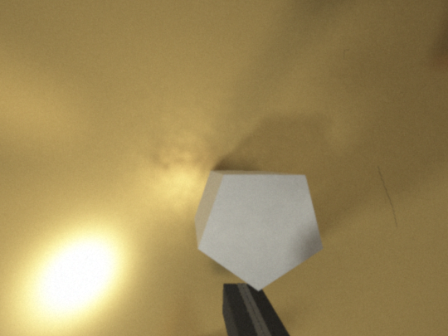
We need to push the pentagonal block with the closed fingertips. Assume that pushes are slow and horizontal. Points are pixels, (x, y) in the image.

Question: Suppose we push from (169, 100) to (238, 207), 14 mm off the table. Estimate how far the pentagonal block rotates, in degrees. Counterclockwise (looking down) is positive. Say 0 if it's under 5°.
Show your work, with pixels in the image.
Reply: In the image, it goes mostly down.
The center of mass is at (245, 214). Projected to the push's height, it's at (242, 211).
The push's line passes through the center of mass.
Pushing down, through the center of mass, slides it with almost no turn.
Answer: 0
